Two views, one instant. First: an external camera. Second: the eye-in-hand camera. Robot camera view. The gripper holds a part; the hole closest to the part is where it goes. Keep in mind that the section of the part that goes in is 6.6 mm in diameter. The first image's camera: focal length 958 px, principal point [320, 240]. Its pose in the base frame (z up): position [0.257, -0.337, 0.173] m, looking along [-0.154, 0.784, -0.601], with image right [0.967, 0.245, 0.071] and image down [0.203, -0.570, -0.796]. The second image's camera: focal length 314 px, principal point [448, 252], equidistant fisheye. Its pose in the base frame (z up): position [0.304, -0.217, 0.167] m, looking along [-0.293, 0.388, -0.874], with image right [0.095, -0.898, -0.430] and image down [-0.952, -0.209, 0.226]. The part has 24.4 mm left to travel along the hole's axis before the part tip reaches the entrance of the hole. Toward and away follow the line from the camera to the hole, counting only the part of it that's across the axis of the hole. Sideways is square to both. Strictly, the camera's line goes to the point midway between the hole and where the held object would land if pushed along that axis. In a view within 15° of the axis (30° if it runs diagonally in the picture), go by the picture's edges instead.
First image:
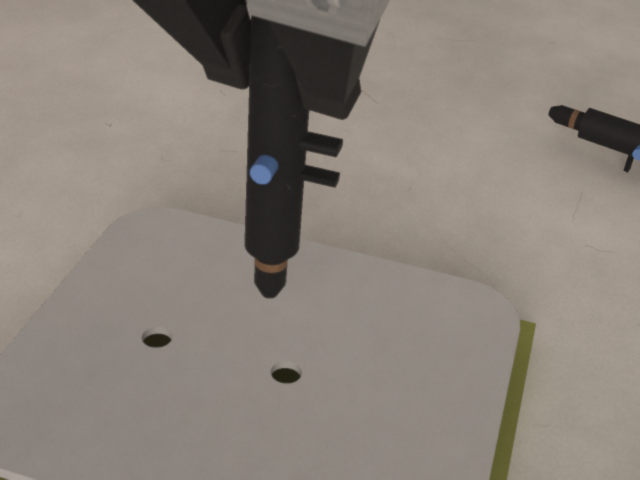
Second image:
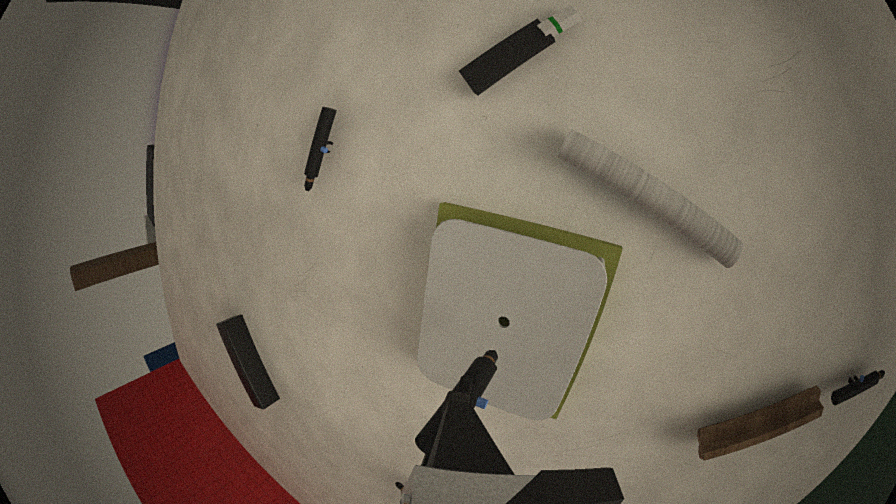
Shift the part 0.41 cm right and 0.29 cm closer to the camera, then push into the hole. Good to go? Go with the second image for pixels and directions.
Not yet. That move goes the wrong way. Move the part 0.41 cm left and 0.29 cm closer to the camera. Then guide it straight in.
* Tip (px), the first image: [269, 293]
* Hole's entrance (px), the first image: [286, 372]
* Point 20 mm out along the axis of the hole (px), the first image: [290, 304]
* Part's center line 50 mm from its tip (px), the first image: [280, 75]
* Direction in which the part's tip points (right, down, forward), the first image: [-0.07, 0.80, 0.60]
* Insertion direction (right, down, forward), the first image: [-0.07, 0.80, 0.60]
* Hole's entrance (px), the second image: [503, 322]
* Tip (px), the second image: [493, 352]
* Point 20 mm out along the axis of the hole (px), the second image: [491, 339]
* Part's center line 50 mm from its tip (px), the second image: [447, 421]
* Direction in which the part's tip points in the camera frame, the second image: [0.43, -0.23, 0.87]
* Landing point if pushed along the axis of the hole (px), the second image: [507, 330]
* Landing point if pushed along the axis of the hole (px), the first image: [265, 377]
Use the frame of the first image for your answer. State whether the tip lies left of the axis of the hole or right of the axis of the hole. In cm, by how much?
Left, 0.46 cm
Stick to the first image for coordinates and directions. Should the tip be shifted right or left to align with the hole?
Right
